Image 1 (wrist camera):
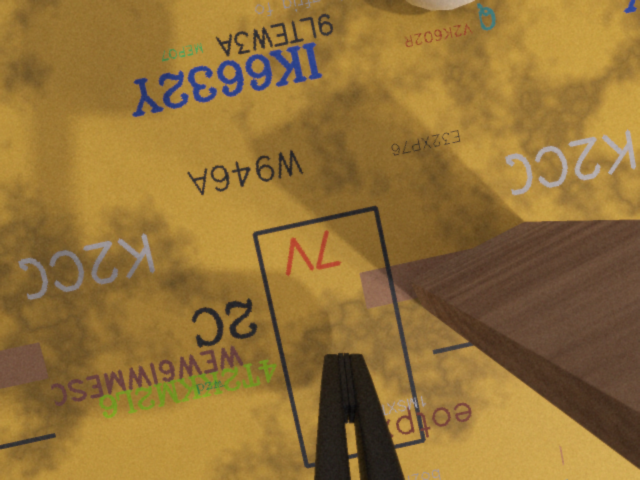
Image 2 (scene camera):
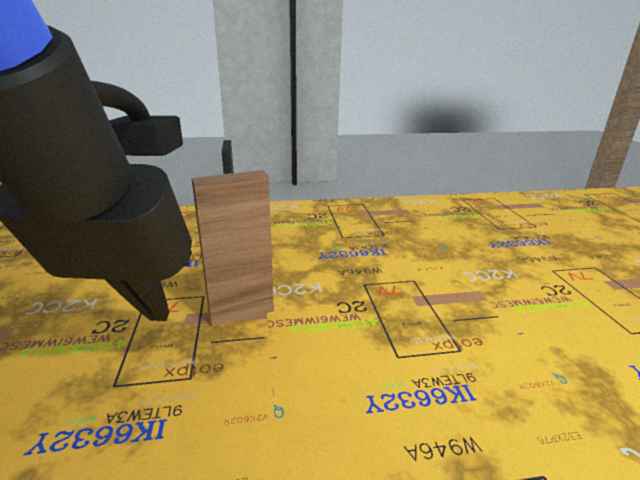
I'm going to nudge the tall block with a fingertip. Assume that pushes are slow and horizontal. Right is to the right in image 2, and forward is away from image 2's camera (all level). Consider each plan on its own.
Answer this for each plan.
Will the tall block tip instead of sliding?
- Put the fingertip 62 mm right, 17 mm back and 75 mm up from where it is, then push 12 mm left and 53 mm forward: Yes
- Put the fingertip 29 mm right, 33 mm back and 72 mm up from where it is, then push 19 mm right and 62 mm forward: Yes
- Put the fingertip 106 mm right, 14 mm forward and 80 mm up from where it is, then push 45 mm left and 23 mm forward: Yes
